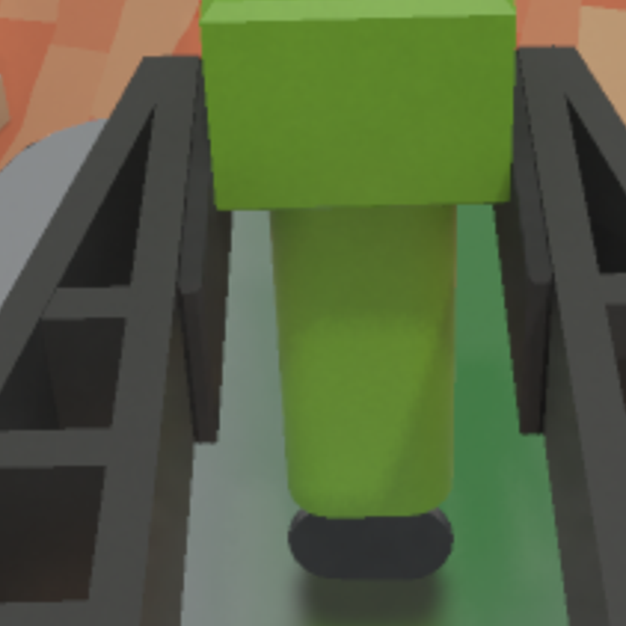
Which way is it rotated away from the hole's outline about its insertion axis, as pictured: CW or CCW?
CCW

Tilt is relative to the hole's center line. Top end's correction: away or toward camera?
toward

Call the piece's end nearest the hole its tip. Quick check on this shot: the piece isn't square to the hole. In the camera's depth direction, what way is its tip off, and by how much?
Toward the camera, 6.4°
